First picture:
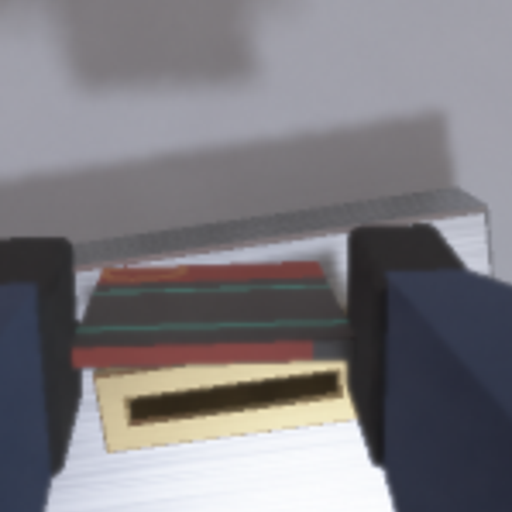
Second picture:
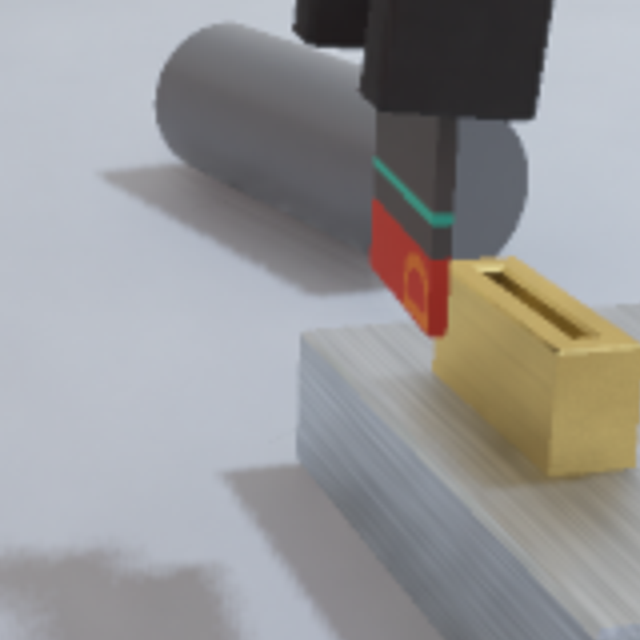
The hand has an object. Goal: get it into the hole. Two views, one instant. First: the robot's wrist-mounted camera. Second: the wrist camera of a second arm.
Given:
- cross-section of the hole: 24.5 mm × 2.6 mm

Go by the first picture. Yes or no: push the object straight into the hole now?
No. Turn the object 6.6° anticlockwise, as seen from its rear end. Move the object 1.7 mm to the right and 15.3 mm further from the camera. Then push it straight in.
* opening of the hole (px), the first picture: [232, 398]
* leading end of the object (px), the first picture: [209, 273]
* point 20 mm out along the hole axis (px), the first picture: [238, 463]
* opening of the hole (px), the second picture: [535, 299]
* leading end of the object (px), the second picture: [406, 300]
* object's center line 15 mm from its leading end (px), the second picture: [412, 165]
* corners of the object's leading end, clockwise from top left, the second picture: [370, 267], [388, 266], [446, 337], [426, 338]
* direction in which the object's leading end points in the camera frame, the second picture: [-0.01, 0.95, 0.31]
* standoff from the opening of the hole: 1.2 mm
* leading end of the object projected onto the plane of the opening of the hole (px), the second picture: [405, 311]
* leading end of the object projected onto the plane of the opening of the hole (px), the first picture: [209, 270]
